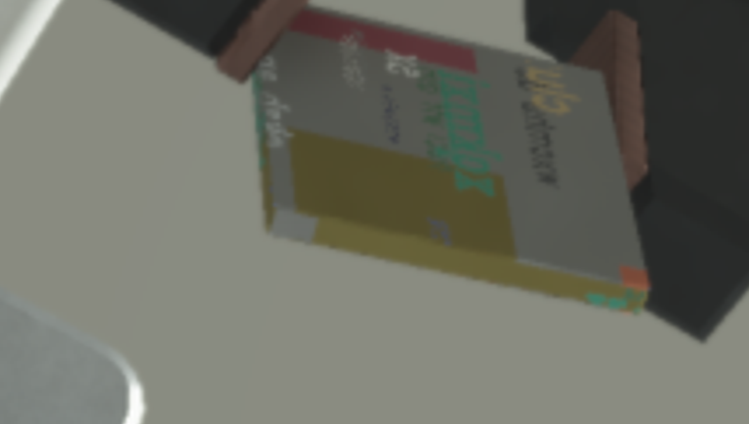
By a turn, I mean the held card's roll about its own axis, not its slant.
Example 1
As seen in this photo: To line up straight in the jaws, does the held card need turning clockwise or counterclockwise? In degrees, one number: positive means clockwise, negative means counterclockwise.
19
